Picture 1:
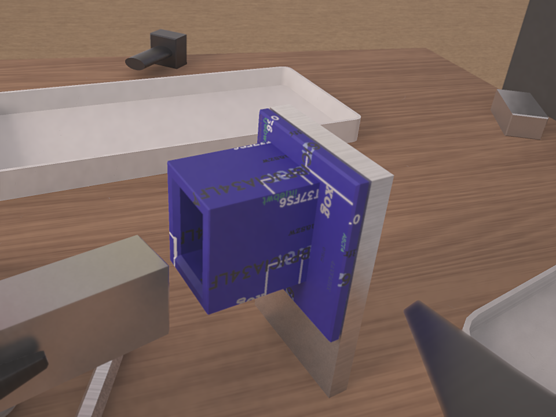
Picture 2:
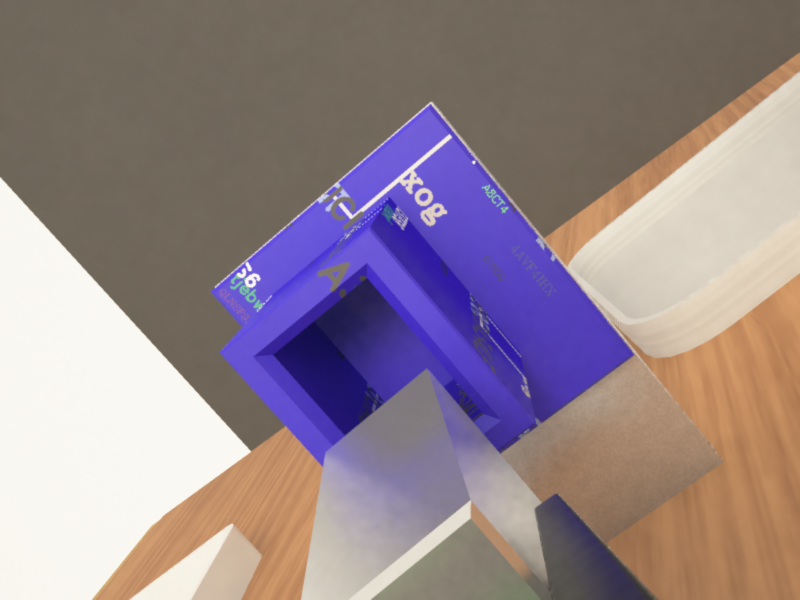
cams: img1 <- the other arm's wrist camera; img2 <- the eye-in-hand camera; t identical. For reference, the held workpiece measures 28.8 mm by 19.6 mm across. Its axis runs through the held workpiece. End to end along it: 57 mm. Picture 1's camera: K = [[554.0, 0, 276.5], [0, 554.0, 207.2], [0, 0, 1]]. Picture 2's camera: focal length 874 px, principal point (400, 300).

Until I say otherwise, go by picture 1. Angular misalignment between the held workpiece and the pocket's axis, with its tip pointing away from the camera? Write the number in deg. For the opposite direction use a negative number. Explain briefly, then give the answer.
If it were straight, the held workpiece would be seen about 76° from end-on
It's seen about 68° from end-on
Its tail end leans 76 - 68 = 8° closer to the camera, so its tip points farther from the camera
Final answer: 8
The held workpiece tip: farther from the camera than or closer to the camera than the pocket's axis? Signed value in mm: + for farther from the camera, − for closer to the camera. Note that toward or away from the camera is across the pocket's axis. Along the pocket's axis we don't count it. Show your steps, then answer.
Picture 1: tip at (155, 283), pocket at (186, 238)
Picture 2: tip at (437, 479), pocket at (377, 388)
Let g be the gap along the axis, d the offset away from picture 1's camera, and s the offset downward in picture 1
s ≈ 11.7 mm
In picture 1 it looks 13.9 mm out along the axis: 0.95 g + 0.32 d - 0.01 s = 13.9
In picture 2 it looks 10.8 mm out along the axis: 0.34 g + 0.94 d - 0.08 s = 10.8
Solving: g = 12.0 mm, d = 8.1 mm
Final answer: 8.1
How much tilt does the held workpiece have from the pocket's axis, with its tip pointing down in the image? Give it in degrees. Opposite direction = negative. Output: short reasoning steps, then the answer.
Tip at (155, 283)
30 mm back along its center line: (66, 319)
If it were straight, that would be at (61, 311)
The difference has a component of 7.8 px down in the image
At about 3.3 px/mm, that's 7.8 / 3.3 = 2.4 mm
Its tail end leans asin(2.4 / 30) = 5° that way, so its tip points up in the image
Final answer: -5
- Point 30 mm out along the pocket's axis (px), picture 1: (95, 262)
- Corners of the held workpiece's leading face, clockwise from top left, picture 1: (141, 237), (169, 265), (169, 329), (143, 299)
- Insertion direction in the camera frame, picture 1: [0.85, -0.22, 0.47]
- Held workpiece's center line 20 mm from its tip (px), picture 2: (449, 530)
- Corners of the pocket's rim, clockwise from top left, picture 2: (270, 358), (365, 280), (484, 418), (388, 490)
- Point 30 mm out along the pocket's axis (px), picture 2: (356, 466)
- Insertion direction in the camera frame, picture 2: [0.07, -0.24, 0.97]
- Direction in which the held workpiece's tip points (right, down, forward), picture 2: [-0.04, -0.12, 0.99]
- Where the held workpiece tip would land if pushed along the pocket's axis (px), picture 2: (439, 447)
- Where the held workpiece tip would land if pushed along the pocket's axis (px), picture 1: (188, 273)
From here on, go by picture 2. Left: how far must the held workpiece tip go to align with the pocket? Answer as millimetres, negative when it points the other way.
11.5
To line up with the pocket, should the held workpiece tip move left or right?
Left
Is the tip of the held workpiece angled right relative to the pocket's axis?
No
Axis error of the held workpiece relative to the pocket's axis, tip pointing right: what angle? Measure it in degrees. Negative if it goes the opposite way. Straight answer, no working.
-5
